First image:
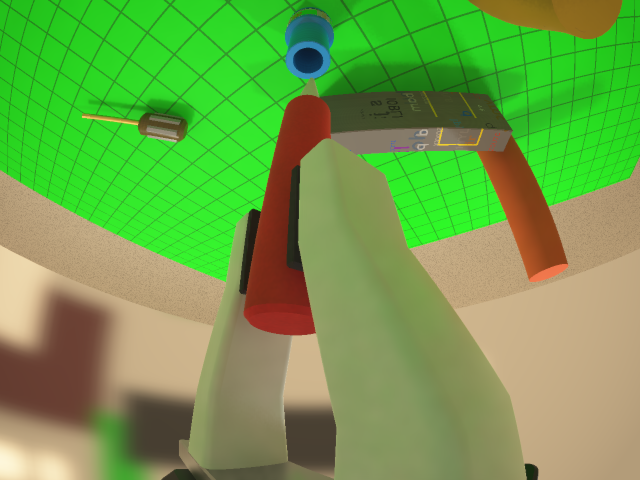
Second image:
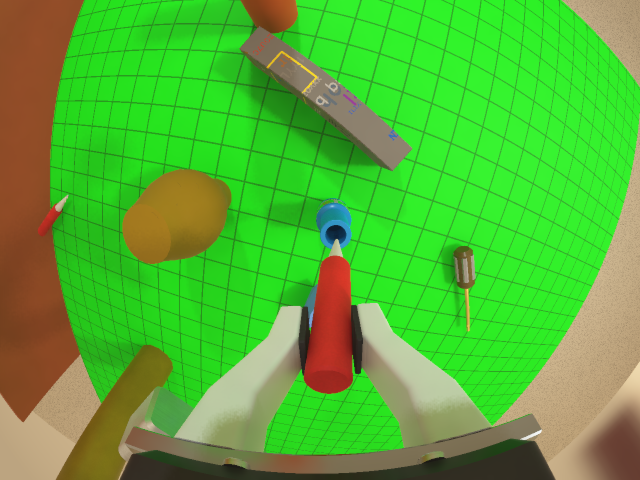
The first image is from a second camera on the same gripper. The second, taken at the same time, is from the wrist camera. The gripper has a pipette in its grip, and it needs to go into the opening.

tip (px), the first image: (311, 79)
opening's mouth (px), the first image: (308, 60)
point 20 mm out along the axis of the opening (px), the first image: (306, 79)
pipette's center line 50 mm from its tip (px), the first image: (303, 145)
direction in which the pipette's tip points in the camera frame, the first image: [0.02, -0.82, 0.57]
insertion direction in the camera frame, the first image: [-0.01, -0.88, 0.47]
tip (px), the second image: (336, 240)
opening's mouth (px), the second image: (335, 235)
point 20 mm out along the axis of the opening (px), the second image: (337, 245)
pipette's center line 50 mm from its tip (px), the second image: (334, 289)
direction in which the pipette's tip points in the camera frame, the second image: [0.08, -0.43, 0.90]
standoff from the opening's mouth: 17 mm
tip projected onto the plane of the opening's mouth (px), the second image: (335, 231)
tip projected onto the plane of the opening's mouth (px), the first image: (312, 63)

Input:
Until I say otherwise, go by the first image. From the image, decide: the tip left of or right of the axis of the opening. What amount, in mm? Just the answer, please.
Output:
right, 2 mm

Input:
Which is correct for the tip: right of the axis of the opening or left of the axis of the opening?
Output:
right

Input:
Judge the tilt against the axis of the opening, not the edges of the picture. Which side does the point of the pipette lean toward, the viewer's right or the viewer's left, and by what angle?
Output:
The viewer's right, 2.2°

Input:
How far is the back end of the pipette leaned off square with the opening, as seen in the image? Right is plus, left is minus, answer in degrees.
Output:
-2.2°

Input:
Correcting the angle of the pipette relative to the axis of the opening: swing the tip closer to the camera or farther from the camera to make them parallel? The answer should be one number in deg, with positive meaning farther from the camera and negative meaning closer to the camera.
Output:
-6.6

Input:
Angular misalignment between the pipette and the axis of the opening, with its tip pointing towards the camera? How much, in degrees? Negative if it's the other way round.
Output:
-6.6

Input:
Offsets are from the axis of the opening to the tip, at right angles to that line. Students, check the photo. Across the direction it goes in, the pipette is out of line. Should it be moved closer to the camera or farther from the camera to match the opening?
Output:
Closer

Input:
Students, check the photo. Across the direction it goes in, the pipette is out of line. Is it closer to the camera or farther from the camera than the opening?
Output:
Farther
